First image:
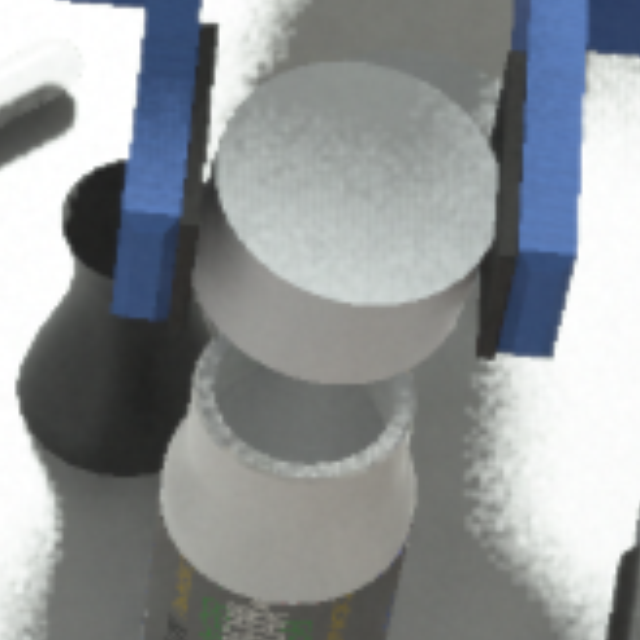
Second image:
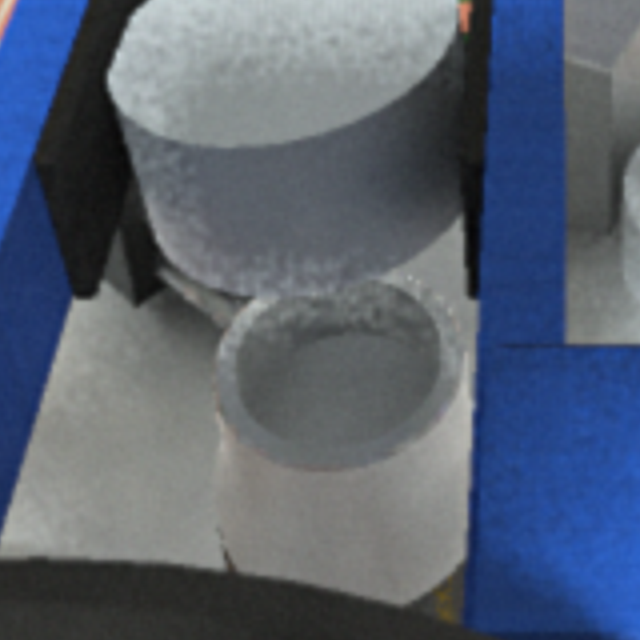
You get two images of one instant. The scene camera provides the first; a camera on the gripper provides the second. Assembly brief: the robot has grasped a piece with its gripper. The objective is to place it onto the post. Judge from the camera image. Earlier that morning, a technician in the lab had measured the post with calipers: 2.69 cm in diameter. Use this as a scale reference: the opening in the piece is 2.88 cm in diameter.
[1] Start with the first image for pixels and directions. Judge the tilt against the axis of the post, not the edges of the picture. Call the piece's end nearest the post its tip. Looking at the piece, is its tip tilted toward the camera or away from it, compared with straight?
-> away
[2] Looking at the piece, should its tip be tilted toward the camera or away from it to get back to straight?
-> toward
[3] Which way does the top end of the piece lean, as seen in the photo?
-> Right
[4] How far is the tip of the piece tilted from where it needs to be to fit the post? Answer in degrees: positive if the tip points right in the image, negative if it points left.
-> -6°
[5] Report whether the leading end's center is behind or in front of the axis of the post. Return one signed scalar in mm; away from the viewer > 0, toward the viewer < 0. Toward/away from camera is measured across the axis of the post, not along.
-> -1
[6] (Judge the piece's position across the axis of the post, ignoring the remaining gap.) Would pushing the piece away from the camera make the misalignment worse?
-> No
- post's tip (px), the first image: [304, 390]
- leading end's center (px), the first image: [327, 265]
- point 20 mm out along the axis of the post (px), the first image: [322, 289]
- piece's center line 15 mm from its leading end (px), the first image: [354, 194]
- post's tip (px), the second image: [339, 358]
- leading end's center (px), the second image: [318, 178]
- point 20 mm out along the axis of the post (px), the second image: [322, 229]
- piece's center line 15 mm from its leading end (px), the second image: [289, 55]
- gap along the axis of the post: 26 mm
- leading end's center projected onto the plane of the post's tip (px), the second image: [340, 349]
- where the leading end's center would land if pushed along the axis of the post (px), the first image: [304, 397]
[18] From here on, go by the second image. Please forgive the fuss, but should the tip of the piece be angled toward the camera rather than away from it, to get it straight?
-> No
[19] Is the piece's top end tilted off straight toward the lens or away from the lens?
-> Away from the lens, 6 degrees.
